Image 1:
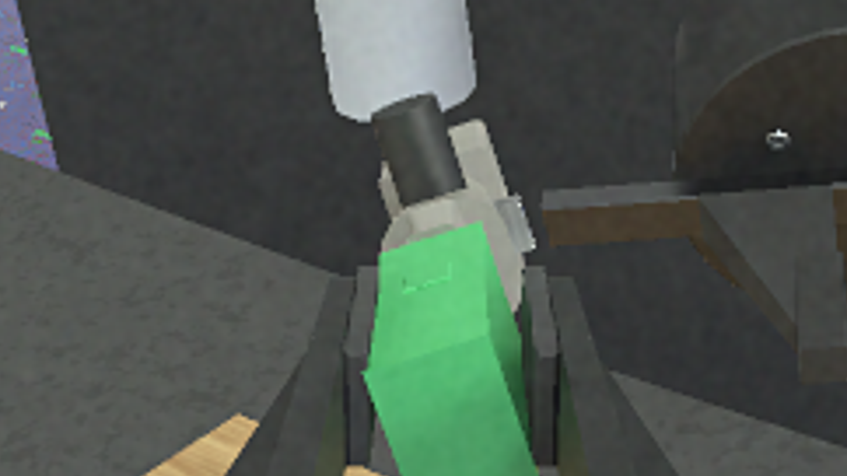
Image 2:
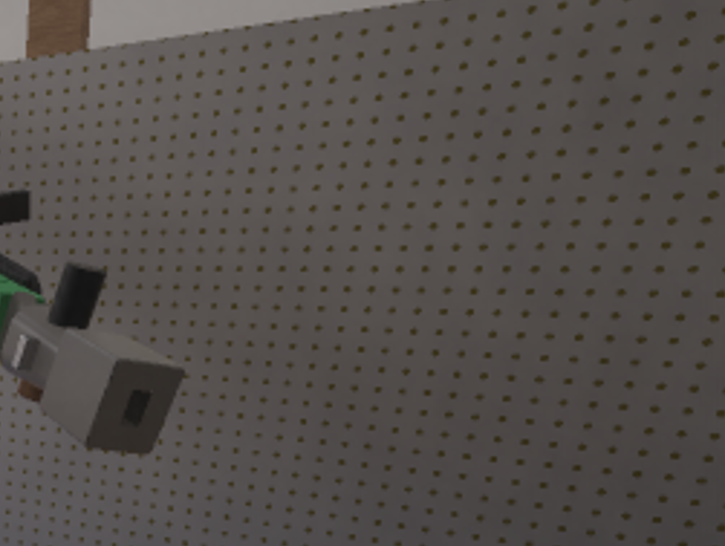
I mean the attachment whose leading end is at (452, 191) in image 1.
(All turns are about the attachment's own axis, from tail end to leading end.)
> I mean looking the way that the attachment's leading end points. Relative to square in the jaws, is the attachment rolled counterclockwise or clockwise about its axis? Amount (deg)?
counterclockwise, 18°
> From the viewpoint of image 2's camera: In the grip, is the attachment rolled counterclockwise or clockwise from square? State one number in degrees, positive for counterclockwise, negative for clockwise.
-18
